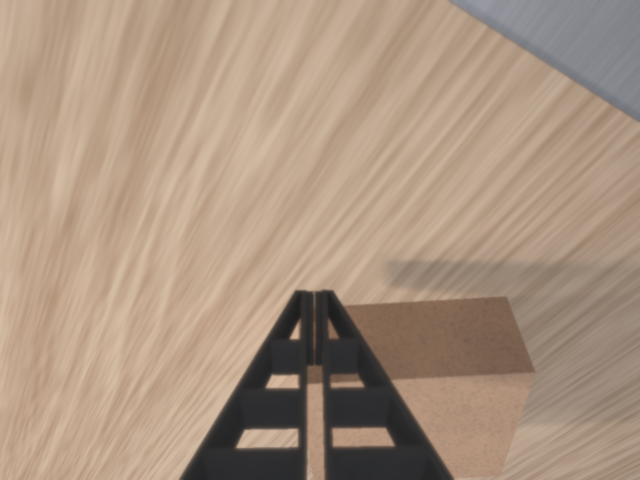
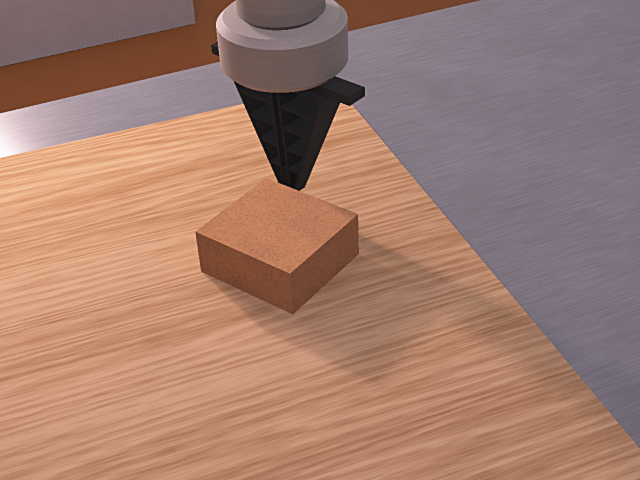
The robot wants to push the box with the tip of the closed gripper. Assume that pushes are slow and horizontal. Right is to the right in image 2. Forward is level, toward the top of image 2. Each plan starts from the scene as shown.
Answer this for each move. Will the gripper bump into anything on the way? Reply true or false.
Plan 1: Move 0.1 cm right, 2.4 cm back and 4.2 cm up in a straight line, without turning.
false
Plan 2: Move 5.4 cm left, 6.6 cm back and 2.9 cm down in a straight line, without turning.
true
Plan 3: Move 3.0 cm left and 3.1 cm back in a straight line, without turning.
true
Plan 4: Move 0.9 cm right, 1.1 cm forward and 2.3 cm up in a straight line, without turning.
false
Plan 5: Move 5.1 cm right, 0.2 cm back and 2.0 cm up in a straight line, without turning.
false
